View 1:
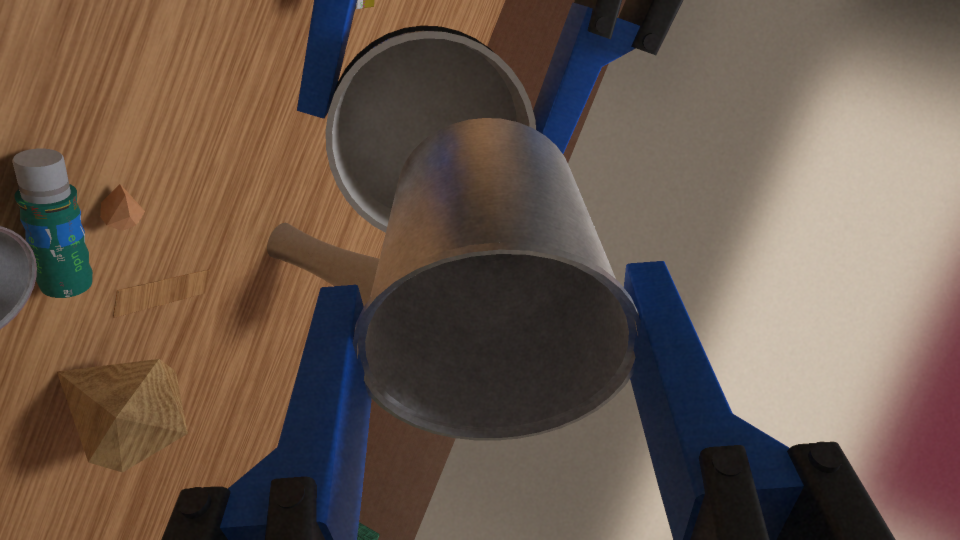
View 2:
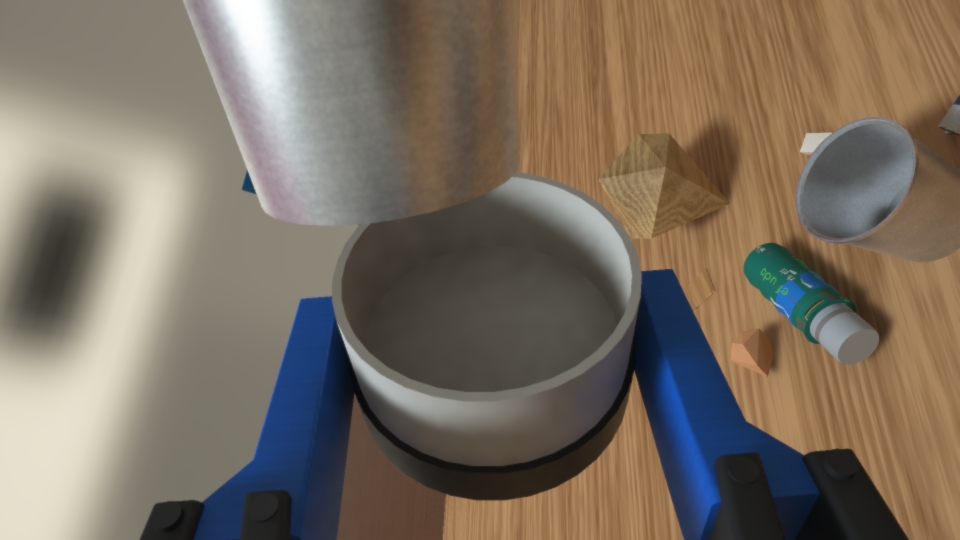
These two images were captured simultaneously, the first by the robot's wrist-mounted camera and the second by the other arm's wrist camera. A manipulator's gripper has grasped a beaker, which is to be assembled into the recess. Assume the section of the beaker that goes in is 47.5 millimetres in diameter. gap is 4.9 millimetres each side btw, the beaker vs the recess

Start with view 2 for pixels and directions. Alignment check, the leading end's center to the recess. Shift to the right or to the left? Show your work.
Leading end at [392, 176], recess at [484, 268]
Gap along the axis ≈ 19.3 mm
Pushed straight in, it lands at [407, 249]
Its miss has a component of 74.5 px to the left
Scale that way ≈ 4.94 px/mm
Offset = 74.5 / 4.94 = 15.1 mm
Final answer: Right
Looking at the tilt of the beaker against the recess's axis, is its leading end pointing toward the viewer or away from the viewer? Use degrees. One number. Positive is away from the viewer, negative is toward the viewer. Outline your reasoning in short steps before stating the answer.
If it were straight, the beaker would be seen about 52° from end-on
It's seen about 74° from end-on
Its rear end leans 74 - 52 = 22° away from the viewer, so its leading end points toward the viewer
Final answer: -22
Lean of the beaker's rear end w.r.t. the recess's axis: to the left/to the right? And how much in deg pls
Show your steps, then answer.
Leading end at [392, 176]
20 mm back along its center line: [371, 65]
If it were straight, that would be at [372, 80]
The difference has a component of 2.0 px to the left
At about 6.01 px/mm, that's 2.0 / 6.01 = 0.3 mm
Its rear end leans asin(0.3 / 20) = 1° that way, so its leading end points to the right
Final answer: 1° left
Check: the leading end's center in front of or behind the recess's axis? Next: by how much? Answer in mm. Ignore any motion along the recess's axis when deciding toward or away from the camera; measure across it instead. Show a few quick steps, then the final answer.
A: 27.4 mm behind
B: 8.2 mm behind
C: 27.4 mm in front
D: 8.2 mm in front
Leading end at [392, 176], recess at [484, 268]
Gap along the axis ≈ 19.3 mm
Pushed straight in, it lands at [407, 249]
Its miss has a component of 29.1 px away from the viewer
Scale that way ≈ 3.54 px/mm
Offset = 29.1 / 3.54 = 8.2 mm
Final answer: B
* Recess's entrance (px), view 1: [433, 143]
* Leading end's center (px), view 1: [485, 196]
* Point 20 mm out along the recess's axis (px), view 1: [437, 155]
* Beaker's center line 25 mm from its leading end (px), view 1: [490, 257]
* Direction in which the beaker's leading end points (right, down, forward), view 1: [-0.04, -0.67, 0.74]
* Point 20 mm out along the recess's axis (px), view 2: [478, 191]
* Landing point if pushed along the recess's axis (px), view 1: [477, 180]
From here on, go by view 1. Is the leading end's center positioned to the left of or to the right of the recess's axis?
Right
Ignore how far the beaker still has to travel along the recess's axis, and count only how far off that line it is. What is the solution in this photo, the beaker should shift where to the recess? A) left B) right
A
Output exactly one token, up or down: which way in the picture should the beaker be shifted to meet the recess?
up
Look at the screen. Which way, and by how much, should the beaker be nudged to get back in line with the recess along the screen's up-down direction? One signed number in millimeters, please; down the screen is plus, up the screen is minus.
-11.4 mm
